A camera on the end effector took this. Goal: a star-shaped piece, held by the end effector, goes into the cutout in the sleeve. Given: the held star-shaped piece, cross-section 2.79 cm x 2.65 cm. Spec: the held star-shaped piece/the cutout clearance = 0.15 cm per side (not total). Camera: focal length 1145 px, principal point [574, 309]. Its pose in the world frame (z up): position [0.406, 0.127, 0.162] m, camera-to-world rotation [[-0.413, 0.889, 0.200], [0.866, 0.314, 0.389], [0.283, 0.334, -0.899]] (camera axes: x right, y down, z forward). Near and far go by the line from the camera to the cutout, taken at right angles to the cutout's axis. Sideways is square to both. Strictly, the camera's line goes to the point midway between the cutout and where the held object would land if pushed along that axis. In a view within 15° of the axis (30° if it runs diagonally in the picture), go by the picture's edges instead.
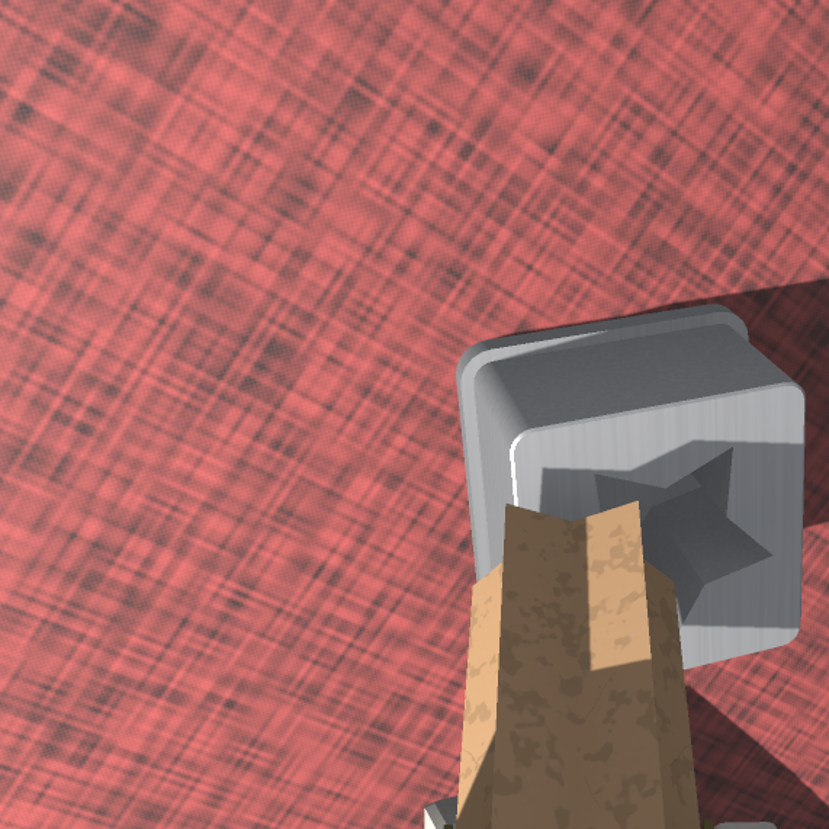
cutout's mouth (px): [667, 547]
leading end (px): [573, 562]
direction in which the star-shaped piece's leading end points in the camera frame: [-0.02, -0.61, 0.80]
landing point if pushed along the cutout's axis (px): [562, 542]
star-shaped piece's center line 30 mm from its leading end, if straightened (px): [648, 704]

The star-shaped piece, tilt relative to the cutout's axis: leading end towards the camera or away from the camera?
towards

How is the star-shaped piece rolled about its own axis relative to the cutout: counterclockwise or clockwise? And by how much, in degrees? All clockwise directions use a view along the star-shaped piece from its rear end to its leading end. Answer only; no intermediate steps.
0°

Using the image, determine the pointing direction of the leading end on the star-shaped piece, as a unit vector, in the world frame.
[-0.37, 0.11, -0.92]

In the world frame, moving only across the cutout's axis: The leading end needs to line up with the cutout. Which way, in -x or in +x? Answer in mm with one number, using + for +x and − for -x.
-4

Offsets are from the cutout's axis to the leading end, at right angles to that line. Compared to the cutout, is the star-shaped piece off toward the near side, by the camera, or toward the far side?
Toward the near side, 10 mm.

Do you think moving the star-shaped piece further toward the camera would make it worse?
Yes

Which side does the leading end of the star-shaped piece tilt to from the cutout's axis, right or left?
right

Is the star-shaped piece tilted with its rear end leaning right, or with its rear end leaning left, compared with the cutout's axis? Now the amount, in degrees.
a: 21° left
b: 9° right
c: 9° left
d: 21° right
a

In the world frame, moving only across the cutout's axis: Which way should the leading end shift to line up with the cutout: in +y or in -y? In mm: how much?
+y, 16 mm

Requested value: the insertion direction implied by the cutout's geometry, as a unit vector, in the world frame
[0.00, 0.00, -1.00]

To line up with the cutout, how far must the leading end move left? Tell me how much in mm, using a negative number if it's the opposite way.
-12

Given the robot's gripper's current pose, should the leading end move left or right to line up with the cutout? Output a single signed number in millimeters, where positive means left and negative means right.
-12
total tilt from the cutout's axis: 23°
